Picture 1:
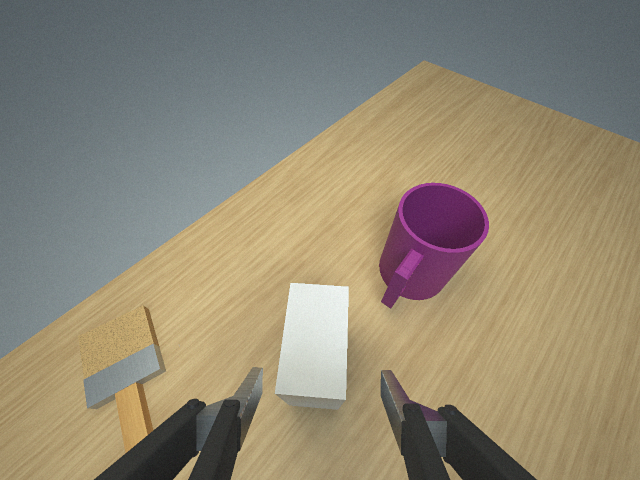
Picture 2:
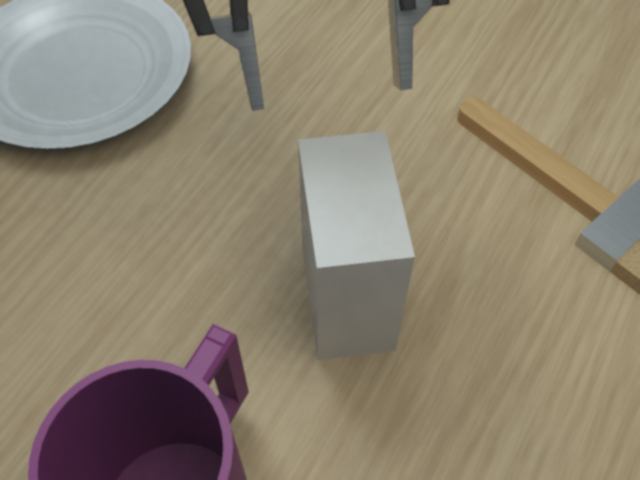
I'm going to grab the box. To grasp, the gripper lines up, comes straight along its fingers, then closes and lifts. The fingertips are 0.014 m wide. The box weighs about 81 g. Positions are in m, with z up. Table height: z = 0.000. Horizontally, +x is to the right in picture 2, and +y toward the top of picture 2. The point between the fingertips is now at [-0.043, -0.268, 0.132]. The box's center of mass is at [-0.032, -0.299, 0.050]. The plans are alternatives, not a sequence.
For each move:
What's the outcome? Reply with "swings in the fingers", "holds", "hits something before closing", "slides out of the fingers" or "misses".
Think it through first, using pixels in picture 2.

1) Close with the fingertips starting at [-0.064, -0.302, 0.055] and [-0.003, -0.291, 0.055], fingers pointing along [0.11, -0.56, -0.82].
Open fingertips: [288, 250] and [405, 231]
Their height above the table: 0.055 m
Way in: clear.
The fingers overlap it by 0.056 m from their tips.
Width at the pads: 0.044 m
Once gripped, the pads press on it head-on.
Weight: about 81 g
Center of mass: [349, 251]
The pads can hold that.
Answer: holds

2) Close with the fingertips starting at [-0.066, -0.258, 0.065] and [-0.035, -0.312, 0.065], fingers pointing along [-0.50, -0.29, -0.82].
Open fingertips: [285, 171] and [344, 255]
Their height above the table: 0.065 m
Way in: a finger hits the box at [398, 192].
Answer: hits something before closing
